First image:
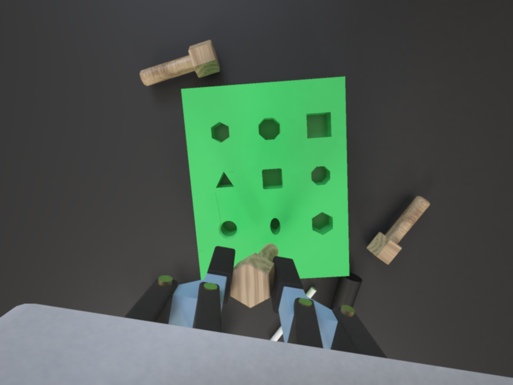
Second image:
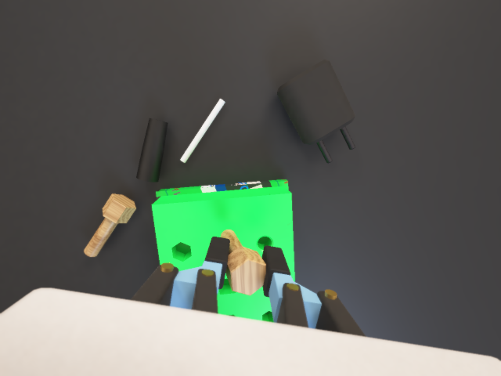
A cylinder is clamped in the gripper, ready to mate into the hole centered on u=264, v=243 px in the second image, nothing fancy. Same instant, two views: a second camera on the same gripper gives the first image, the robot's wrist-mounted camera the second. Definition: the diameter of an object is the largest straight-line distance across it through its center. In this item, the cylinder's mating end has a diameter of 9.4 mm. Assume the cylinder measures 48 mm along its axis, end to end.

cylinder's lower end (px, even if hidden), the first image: [270, 250]
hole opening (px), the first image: [228, 229]
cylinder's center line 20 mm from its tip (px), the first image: [263, 262]
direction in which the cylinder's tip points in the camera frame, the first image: [0.23, -0.10, 0.97]
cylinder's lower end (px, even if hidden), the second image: [227, 235]
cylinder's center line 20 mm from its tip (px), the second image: [235, 250]
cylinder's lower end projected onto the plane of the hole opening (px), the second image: [227, 230]
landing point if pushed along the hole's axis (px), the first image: [270, 245]
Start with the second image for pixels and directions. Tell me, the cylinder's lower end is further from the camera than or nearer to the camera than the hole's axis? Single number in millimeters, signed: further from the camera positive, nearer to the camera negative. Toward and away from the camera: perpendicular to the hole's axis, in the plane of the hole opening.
-14
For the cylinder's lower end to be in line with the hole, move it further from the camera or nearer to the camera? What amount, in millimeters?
14 mm further
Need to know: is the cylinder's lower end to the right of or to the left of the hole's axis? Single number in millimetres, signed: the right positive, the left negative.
-23
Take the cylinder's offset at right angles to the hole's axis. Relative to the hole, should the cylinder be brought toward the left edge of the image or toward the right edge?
It should be brought toward the right edge.
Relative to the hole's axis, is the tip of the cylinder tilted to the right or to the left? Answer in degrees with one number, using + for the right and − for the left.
-11
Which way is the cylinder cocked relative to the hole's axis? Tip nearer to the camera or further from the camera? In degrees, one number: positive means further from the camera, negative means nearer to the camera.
-5
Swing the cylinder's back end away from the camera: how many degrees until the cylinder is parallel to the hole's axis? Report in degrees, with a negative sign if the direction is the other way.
-5
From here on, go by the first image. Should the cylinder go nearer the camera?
Yes
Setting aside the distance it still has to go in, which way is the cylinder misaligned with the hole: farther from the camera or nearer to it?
Farther
